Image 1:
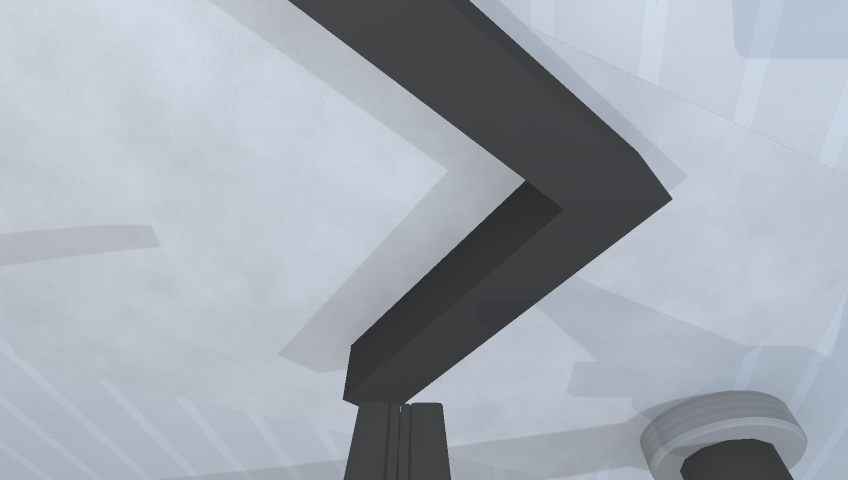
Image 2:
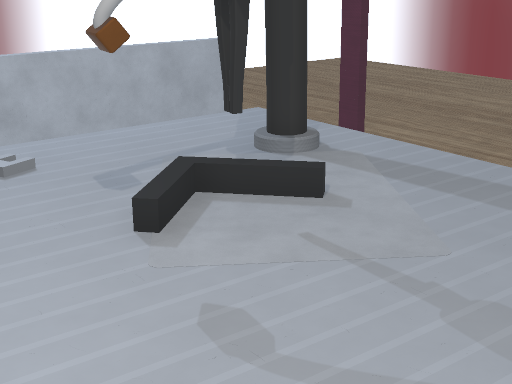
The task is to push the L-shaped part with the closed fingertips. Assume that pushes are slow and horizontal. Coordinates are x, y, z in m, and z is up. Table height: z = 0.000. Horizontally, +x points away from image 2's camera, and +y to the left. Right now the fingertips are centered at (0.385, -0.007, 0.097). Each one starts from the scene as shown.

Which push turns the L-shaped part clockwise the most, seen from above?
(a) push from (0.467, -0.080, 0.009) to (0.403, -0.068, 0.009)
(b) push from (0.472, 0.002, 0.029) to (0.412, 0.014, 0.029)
(a)

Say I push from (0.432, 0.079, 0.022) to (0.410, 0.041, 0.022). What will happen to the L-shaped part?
It slides along with almost no turn.

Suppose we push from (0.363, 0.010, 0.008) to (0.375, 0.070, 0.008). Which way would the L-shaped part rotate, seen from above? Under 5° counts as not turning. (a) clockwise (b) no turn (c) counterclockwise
a

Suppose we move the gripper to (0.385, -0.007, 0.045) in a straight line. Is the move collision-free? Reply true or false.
true

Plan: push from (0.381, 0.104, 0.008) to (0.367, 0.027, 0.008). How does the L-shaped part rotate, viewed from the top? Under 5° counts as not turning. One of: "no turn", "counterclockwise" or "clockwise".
counterclockwise

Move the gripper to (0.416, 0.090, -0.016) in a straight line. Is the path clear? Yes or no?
No
